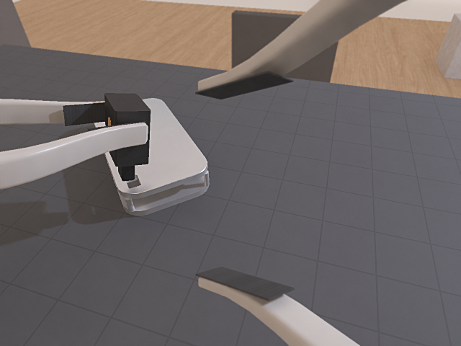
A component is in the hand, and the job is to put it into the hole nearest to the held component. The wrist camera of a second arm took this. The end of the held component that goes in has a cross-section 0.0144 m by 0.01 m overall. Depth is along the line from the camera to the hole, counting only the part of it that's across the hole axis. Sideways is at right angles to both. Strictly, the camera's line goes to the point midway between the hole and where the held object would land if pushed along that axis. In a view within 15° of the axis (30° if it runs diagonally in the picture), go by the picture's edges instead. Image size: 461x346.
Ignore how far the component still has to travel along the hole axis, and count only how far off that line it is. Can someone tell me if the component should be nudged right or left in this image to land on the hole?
It should be nudged right.
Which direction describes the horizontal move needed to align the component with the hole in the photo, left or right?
Right
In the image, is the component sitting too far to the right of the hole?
No
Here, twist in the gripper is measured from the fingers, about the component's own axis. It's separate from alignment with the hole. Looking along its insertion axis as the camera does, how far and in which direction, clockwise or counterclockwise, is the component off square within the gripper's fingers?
It's 13.3° clockwise off square in the fingers.
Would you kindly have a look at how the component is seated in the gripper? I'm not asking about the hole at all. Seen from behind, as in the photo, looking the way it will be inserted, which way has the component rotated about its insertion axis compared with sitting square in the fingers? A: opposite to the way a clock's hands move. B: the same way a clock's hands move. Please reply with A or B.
B
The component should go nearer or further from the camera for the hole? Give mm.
Further, 4.4 mm.
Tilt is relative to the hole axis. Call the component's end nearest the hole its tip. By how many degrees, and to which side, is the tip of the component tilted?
13.5° to the left
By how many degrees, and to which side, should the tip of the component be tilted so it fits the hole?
13.5° to the right
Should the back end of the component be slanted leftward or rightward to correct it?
It should be slanted leftward.
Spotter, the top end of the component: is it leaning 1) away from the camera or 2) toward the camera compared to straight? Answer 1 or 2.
1
